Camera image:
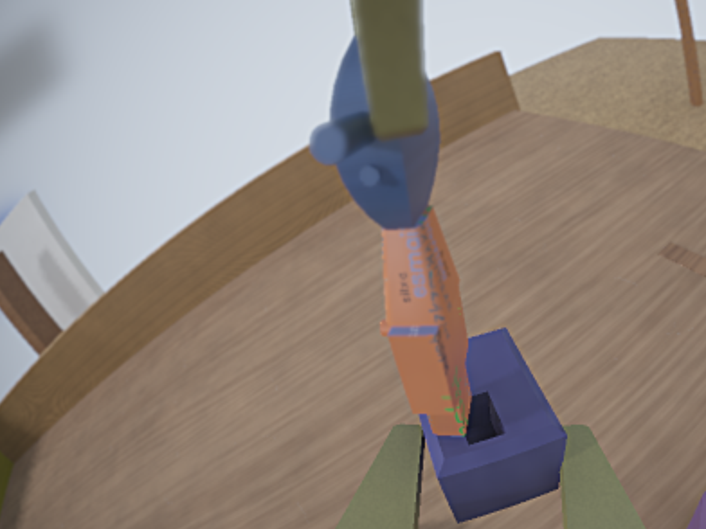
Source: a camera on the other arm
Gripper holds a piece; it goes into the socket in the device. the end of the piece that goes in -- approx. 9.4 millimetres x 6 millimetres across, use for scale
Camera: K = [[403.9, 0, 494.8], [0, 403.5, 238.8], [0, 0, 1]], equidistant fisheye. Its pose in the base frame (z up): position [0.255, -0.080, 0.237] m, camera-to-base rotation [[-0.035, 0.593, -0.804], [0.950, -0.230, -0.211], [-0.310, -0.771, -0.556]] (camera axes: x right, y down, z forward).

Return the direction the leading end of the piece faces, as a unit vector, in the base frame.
[0.21, -0.20, -0.96]

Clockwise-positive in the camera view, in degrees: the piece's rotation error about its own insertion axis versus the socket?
22.7°

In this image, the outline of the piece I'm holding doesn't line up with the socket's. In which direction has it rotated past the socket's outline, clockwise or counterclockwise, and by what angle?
Clockwise, 22.7°.

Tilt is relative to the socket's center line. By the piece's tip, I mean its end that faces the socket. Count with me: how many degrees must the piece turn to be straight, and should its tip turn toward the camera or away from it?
8.3 degrees, away from the camera.

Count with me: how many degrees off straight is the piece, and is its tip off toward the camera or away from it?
8.3 degrees, toward the camera.

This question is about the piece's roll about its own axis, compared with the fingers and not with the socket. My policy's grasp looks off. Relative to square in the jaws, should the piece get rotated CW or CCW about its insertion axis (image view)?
CCW

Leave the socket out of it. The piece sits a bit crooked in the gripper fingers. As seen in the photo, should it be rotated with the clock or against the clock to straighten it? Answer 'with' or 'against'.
against

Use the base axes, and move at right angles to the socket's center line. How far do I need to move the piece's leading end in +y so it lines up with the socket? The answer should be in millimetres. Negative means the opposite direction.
4

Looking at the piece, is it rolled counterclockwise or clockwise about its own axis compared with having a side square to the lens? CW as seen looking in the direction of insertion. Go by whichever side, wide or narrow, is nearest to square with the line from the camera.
Clockwise

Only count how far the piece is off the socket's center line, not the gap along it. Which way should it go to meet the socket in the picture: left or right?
Right
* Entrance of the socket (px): (478, 417)
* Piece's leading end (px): (454, 420)
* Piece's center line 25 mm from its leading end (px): (428, 313)
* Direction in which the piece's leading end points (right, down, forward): [0.10, 0.91, 0.40]

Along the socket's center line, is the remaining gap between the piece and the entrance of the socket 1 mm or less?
Yes
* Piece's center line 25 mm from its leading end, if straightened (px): (432, 327)
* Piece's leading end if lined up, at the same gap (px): (478, 415)
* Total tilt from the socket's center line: 8.4°
